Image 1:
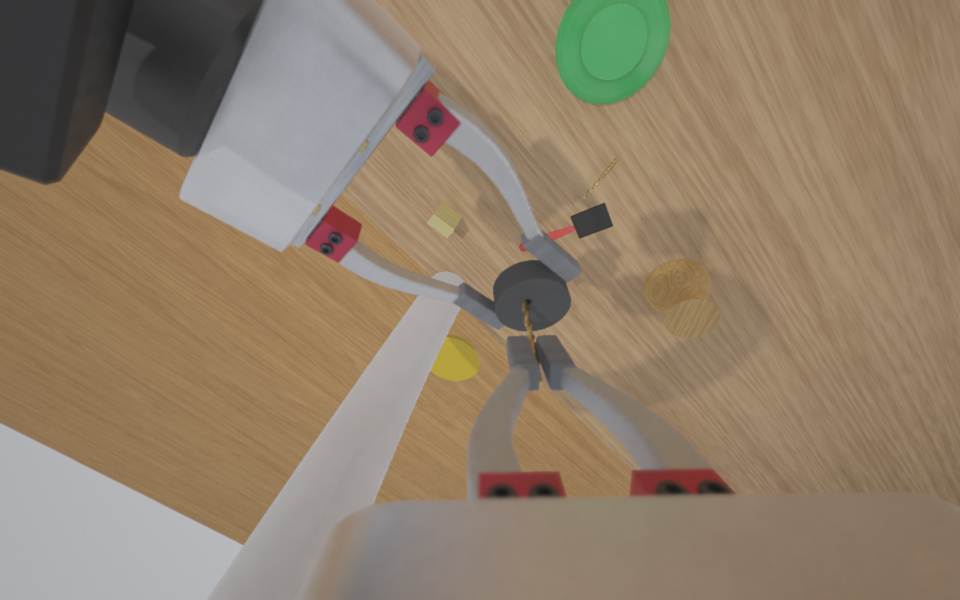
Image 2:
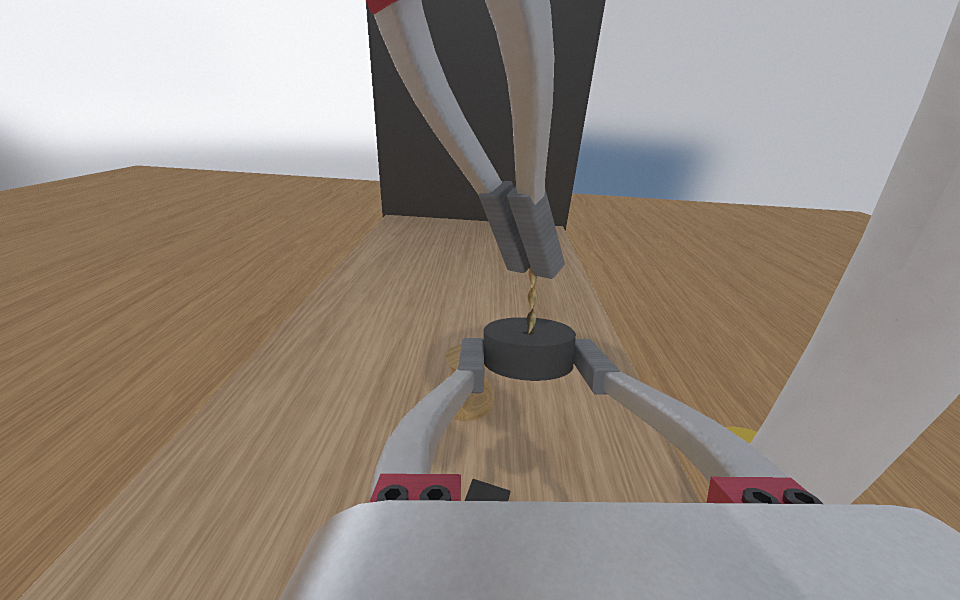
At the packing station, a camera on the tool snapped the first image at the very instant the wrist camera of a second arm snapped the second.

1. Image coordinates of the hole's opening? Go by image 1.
[527, 302]
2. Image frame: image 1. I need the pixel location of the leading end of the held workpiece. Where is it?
[525, 302]
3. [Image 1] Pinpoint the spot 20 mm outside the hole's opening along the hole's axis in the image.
[533, 331]
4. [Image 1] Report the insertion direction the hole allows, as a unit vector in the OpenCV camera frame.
[-0.06, -0.71, 0.70]
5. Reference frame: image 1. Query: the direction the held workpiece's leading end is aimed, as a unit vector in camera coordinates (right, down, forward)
[-0.02, -0.68, 0.73]
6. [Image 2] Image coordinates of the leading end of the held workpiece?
[530, 333]
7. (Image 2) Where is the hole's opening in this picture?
[528, 332]
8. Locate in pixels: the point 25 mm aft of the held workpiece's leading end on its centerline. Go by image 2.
[533, 276]
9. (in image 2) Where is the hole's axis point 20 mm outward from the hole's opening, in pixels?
[530, 287]
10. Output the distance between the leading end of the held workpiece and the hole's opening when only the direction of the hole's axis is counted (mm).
0.2 mm
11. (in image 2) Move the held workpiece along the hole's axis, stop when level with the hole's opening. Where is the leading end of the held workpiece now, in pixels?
[530, 333]
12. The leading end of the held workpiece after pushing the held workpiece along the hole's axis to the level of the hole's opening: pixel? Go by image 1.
[525, 301]
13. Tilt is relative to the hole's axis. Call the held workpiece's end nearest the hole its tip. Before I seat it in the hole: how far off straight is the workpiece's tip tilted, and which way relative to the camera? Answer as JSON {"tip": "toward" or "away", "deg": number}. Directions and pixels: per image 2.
{"tip": "away", "deg": 3}
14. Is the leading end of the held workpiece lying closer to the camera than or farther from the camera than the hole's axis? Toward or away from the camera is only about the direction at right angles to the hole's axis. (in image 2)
closer
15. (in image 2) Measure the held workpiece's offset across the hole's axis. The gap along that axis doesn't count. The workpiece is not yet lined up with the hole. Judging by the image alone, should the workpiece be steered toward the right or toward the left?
Toward the left
